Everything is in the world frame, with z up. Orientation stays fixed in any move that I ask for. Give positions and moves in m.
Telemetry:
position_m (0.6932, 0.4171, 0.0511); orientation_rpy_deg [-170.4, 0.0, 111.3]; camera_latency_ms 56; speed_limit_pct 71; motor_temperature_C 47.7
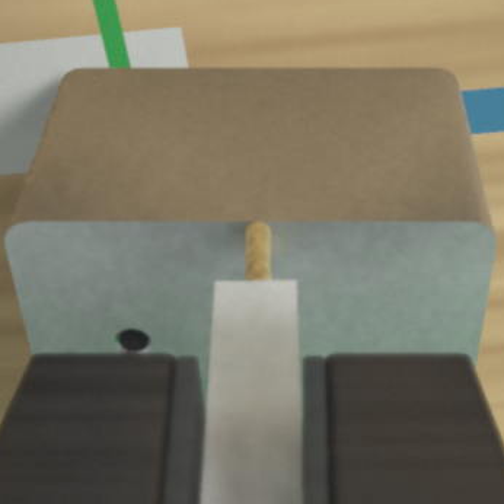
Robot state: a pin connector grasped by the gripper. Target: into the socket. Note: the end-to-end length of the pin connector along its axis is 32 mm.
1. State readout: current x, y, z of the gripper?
(0.6932, 0.4171, 0.0511)

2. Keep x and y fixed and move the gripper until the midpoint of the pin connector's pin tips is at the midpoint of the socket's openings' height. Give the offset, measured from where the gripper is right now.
(0.0000, 0.0000, -0.0013)

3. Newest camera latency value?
56 ms

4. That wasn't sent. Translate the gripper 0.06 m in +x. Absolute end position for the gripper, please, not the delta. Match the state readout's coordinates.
(0.7532, 0.4171, 0.0511)
